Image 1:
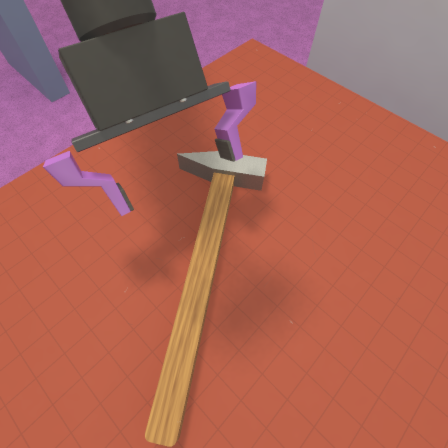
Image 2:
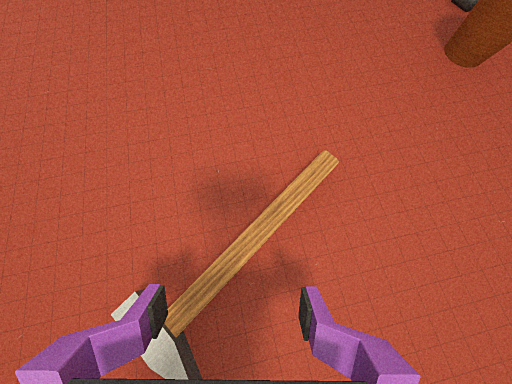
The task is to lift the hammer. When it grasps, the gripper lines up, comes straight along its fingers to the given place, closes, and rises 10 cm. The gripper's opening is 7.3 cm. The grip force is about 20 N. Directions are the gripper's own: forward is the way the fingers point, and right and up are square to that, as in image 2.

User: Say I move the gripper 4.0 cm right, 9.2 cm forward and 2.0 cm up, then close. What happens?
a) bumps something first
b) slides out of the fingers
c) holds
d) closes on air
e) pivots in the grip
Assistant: b

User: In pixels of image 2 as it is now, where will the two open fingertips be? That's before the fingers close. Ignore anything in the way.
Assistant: [246, 206] and [322, 207]

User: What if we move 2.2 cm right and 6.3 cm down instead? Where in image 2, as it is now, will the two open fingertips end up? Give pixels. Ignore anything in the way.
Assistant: [211, 378] and [325, 379]

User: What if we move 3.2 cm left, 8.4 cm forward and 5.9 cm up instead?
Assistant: [162, 165] and [247, 167]

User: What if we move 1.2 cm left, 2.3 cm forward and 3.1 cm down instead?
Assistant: [167, 308] and [271, 309]

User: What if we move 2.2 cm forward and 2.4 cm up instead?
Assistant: [177, 239] and [295, 241]

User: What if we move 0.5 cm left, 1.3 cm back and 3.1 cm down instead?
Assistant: [152, 365] and [289, 367]

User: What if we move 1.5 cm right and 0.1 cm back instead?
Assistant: [193, 301] and [327, 303]

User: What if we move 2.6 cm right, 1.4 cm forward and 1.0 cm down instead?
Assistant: [218, 295] and [334, 297]
